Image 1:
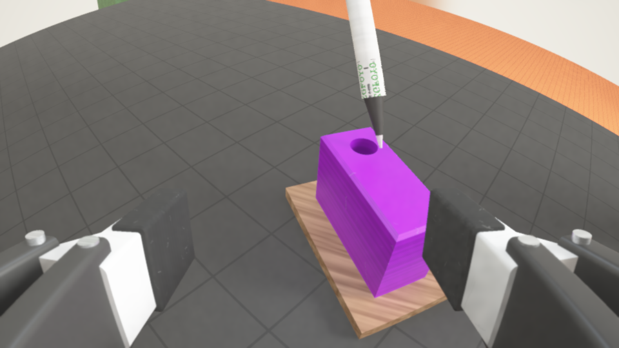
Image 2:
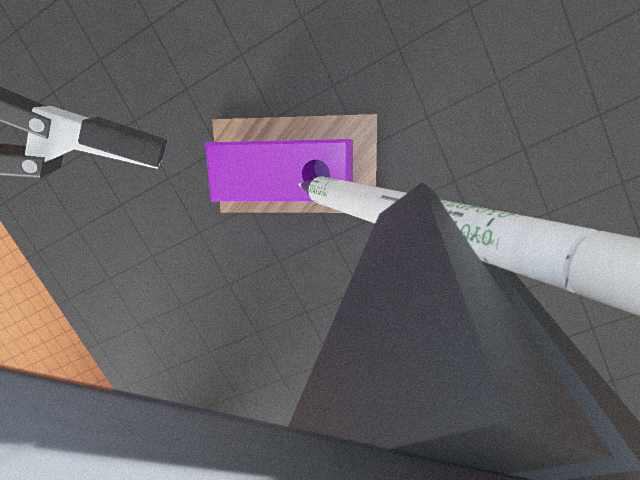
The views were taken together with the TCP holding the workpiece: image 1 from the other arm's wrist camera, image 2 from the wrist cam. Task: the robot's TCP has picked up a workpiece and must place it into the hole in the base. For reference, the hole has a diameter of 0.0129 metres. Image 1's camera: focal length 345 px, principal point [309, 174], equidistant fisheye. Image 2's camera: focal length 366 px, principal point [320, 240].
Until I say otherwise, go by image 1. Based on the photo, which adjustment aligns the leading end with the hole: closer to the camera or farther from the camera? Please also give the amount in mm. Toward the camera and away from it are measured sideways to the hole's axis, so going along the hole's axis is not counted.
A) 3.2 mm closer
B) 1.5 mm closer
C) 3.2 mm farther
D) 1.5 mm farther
C
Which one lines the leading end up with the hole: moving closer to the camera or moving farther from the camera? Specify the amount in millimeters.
3.2 mm farther
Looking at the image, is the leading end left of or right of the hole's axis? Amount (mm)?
7.5 mm right
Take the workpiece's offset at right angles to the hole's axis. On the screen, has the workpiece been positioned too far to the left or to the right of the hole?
It has been positioned too far to the right.
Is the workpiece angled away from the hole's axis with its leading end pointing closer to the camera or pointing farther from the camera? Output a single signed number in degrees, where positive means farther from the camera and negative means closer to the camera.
-28
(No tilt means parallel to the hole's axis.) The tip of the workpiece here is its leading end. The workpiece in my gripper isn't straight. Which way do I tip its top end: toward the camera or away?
Toward the camera.
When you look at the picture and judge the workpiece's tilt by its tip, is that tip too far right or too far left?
The tip is too far right.
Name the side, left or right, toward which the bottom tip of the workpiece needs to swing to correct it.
left
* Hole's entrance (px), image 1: [364, 146]
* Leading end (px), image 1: [380, 147]
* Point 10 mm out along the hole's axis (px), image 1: [367, 127]
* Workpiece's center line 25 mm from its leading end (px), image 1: [373, 91]
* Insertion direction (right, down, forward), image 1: [-0.05, 0.76, 0.65]
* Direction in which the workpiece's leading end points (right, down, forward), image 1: [0.15, 0.98, 0.16]
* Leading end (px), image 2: [299, 184]
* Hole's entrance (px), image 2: [315, 174]
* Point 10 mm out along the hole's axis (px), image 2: [312, 176]
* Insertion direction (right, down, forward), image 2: [0.13, -0.26, 0.96]
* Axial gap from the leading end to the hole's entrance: 3.1 mm
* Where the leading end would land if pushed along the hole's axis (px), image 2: [300, 183]
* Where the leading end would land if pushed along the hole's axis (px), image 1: [379, 153]
